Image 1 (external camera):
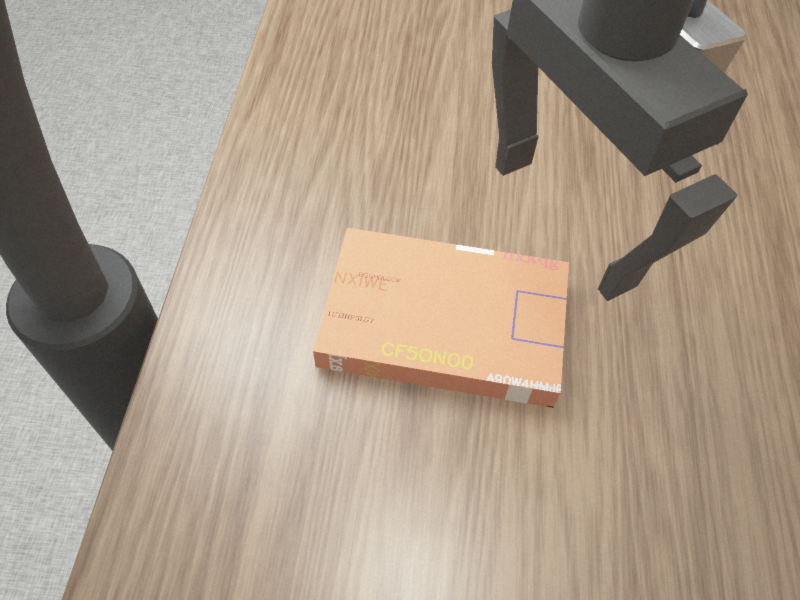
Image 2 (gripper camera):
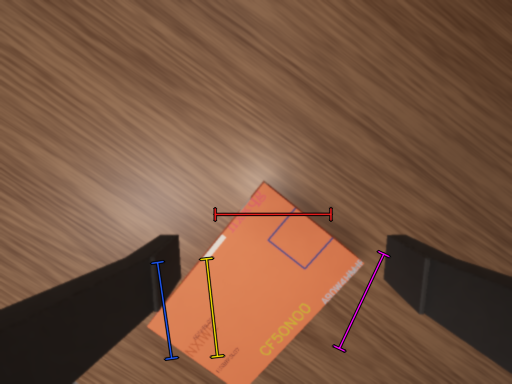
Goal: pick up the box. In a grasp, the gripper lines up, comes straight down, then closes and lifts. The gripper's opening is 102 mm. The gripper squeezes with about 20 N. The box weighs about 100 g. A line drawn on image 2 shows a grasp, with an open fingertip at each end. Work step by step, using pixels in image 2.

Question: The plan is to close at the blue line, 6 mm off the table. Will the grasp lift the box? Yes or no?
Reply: Open fingertips: (157, 262) and (171, 358)
Way in: clear.
The fingers overlap it by 17 mm from their tips.
They meet a corner or a slope.
That's too steep for friction to hold.
Answer: No
